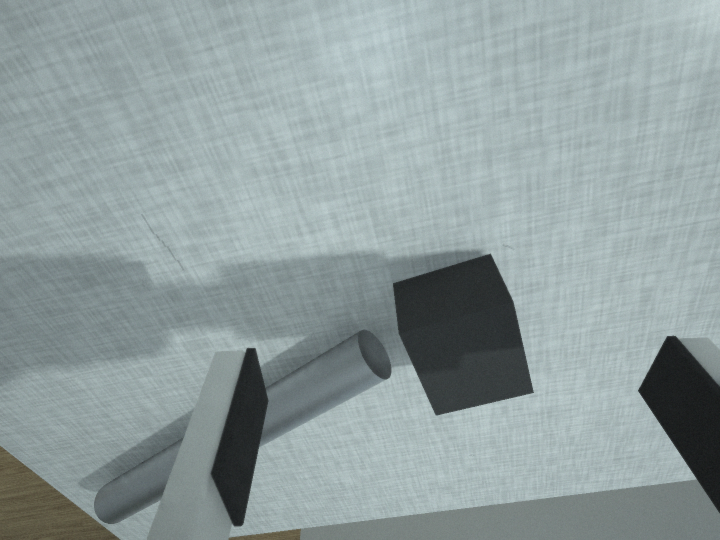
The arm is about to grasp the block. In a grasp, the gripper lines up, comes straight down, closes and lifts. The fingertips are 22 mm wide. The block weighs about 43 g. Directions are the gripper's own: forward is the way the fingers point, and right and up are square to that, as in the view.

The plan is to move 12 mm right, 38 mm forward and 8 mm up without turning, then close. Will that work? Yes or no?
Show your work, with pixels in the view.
Open fingertips: [314, 270] and [630, 261]
Their height above the table: 12 mm
Way in: clear.
The fingers overlap it by 16 mm from their tips.
They meet a corner or a slope.
That's too steep for friction to hold.
Answer: No

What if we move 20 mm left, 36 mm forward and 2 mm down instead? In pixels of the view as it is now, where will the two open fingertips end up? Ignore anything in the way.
[224, 298] and [531, 289]

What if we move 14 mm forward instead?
[270, 339] and [624, 329]

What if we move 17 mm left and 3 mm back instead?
[199, 386] and [594, 375]

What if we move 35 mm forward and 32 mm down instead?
[292, 358] and [568, 350]
